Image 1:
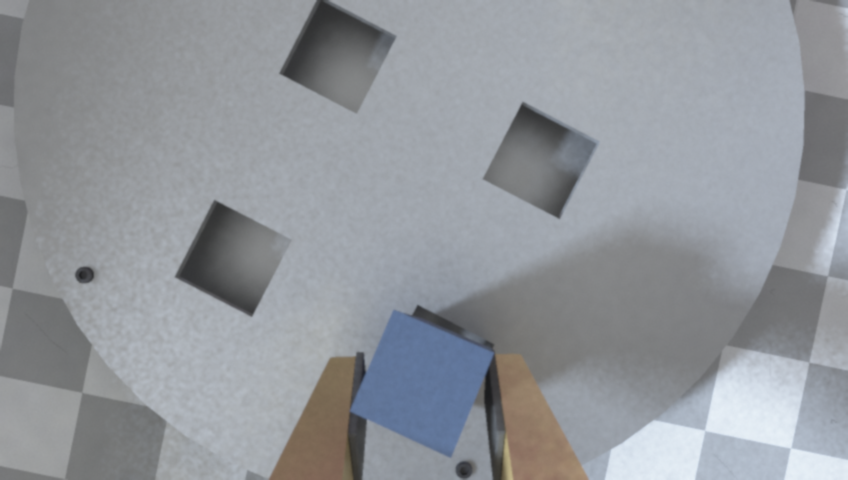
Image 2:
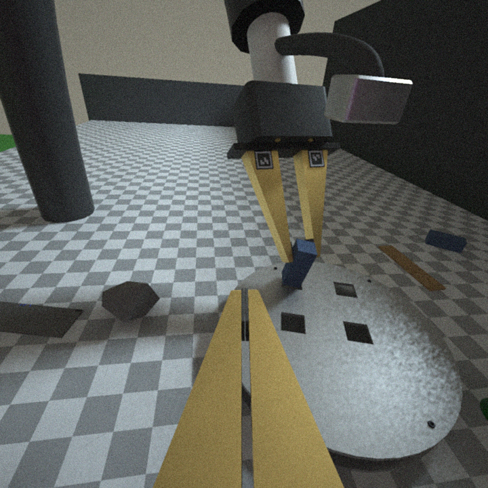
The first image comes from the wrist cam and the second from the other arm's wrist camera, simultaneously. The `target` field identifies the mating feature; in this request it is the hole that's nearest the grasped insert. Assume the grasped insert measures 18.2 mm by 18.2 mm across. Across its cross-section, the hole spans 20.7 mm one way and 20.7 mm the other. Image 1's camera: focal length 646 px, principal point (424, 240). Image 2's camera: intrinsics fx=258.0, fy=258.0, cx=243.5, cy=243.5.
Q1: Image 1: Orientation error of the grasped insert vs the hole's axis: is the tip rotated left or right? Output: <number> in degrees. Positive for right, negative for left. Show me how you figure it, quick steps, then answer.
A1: Tip at (442, 369)
30 mm back along its center line: (430, 377)
If it were straight, that would be at (447, 404)
The difference has a component of 17.3 px left
At about 5.33 px/mm, that's 17.3 / 5.33 = 3.2 mm
Its back end leans asin(3.2 / 30) = 6° that way, so its tip points right
So: +6

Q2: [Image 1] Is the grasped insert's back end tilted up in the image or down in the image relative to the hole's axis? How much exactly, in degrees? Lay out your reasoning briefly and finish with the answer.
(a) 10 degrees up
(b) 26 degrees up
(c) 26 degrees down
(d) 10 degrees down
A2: Tip at (442, 369)
30 mm back along its center line: (430, 377)
If it were straight, that would be at (447, 404)
The difference has a component of 26.4 px up in the image
At about 5.32 px/mm, that's 26.4 / 5.32 = 5.0 mm
Its back end leans asin(5.0 / 30) = 10° that way, so its tip points down in the image
So: a

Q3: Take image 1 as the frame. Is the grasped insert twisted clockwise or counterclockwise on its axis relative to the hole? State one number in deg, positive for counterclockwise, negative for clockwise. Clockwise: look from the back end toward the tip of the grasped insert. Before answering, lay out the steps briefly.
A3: Across its tip, its midline runs from (407, 354) to (478, 385)
Matched to the hole, that would run from (408, 351) to (477, 388)
So it's rolled about 5° counterclockwise
So: +5

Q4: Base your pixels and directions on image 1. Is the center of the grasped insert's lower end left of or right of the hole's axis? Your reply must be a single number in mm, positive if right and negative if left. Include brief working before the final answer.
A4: Tip at (442, 369), hole at (436, 363)
Gap along the axis ≈ 2.6 mm
Pushed straight in, it lands at (442, 367)
Its miss has a component of 6.2 px right
Scale that way ≈ 4.21 px/mm
Offset = 6.2 / 4.21 = 1.5 mm
So: +1.5

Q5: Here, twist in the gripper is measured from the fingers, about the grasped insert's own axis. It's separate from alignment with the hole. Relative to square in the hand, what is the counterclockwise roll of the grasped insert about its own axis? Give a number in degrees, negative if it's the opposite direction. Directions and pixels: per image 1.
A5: -24

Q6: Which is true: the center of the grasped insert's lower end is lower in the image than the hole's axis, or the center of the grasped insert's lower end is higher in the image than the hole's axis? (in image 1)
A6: Lower

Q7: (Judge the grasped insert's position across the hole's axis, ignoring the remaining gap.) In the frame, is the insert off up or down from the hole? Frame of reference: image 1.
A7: down
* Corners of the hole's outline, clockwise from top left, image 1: (417, 304), (494, 344), (454, 421), (377, 381)
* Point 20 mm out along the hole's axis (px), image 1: (438, 382)
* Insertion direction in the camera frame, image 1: [0.00, -0.01, 1.00]
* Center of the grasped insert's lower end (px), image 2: (290, 279)
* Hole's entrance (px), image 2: (291, 282)
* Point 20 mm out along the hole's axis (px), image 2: (295, 266)
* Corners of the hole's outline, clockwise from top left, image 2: (281, 274), (301, 277), (302, 290), (281, 287)
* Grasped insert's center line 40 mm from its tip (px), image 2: (304, 251)
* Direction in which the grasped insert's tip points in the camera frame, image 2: [-0.22, 0.76, 0.61]
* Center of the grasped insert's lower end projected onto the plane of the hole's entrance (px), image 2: (290, 281)
